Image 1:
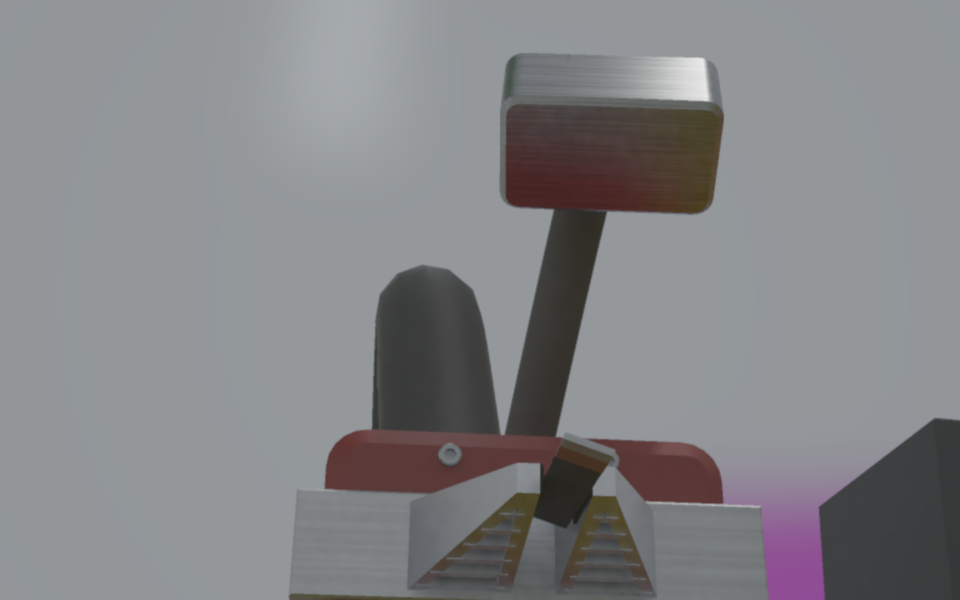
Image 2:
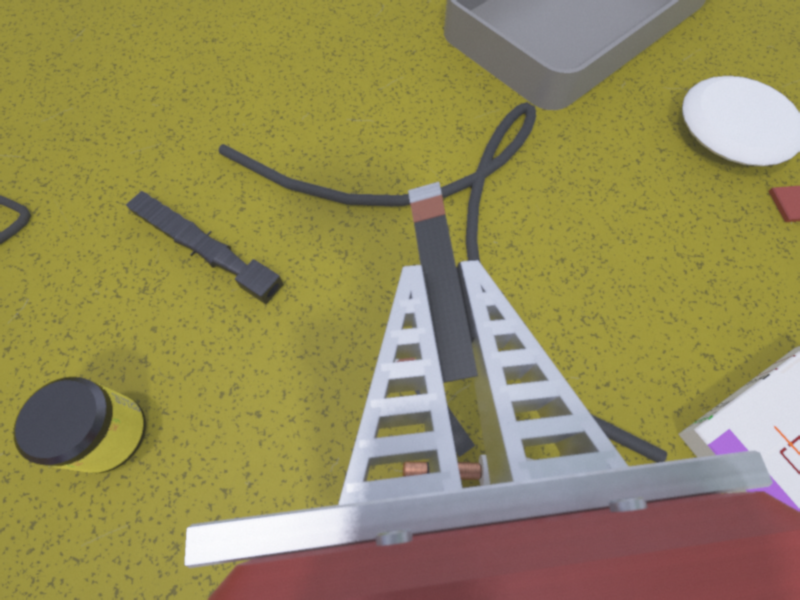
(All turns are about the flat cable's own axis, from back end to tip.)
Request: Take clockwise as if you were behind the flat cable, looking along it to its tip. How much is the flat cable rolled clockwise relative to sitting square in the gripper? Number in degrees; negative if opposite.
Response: -18
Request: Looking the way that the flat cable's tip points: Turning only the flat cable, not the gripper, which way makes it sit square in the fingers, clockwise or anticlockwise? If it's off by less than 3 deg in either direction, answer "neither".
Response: clockwise
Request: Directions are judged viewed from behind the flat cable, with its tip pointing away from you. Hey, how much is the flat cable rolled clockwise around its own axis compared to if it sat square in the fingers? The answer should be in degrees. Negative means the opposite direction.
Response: -18
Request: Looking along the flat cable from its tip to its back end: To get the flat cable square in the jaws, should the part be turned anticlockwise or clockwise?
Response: anticlockwise
